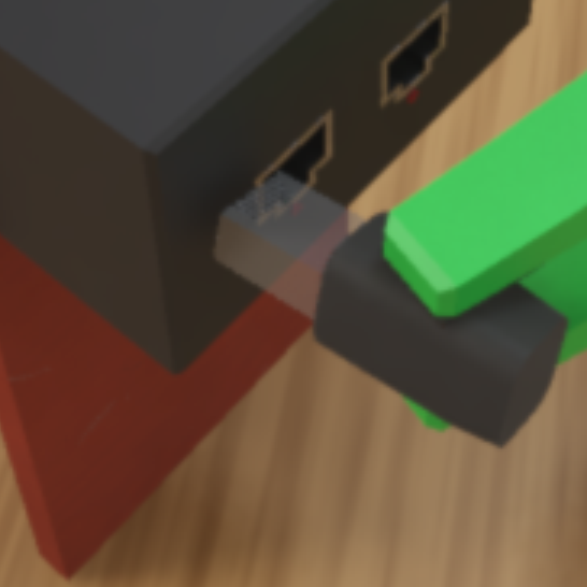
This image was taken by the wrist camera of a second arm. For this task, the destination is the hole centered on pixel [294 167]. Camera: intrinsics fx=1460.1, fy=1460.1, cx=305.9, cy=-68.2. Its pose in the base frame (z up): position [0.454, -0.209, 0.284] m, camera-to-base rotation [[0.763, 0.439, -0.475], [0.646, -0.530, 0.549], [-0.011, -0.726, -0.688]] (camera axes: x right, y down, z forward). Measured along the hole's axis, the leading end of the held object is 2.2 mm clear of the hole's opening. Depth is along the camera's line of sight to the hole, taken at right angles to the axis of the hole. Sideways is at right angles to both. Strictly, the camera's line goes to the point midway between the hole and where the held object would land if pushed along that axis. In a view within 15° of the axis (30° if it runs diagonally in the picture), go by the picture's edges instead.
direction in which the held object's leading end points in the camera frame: [-0.80, -0.37, 0.48]
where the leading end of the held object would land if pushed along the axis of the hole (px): (232, 203)
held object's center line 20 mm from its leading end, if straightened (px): (379, 308)
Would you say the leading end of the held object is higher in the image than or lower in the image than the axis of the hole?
lower
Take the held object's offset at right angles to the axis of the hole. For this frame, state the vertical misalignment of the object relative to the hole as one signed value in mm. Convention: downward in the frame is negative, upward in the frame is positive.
-8 mm
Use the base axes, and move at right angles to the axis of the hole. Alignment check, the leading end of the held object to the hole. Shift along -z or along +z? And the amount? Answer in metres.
0.004 m -z
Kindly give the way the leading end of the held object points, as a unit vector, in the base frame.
[-1.00, -0.06, -0.05]
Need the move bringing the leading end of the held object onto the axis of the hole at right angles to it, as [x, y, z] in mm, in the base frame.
[0.0, 11.2, -4.3]
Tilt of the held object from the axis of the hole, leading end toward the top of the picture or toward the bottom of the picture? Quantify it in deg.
5° down
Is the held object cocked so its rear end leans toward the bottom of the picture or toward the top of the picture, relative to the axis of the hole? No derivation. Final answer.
up
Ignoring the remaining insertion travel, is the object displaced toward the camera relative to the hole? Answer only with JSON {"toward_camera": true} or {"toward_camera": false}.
{"toward_camera": true}
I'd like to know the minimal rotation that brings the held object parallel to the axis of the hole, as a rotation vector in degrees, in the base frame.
[0, 3, -3]
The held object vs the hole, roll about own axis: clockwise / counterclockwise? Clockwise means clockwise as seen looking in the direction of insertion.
clockwise
